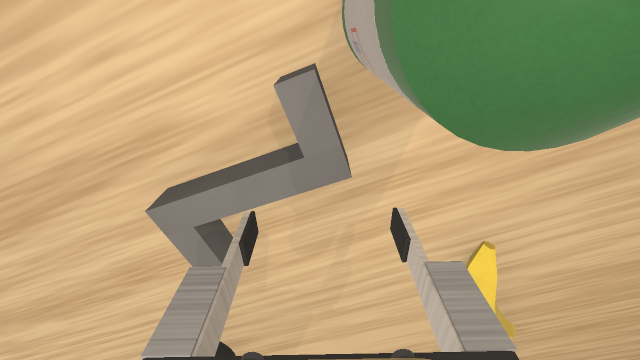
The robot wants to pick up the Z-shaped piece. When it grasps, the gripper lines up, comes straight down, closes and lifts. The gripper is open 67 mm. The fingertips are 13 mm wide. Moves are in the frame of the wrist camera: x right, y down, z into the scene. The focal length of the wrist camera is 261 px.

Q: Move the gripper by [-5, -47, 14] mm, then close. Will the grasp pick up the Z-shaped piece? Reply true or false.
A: true

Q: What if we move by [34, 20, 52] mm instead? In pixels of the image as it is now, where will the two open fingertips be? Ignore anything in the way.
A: [323, 238] and [419, 235]

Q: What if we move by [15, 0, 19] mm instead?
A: [291, 216] and [409, 213]
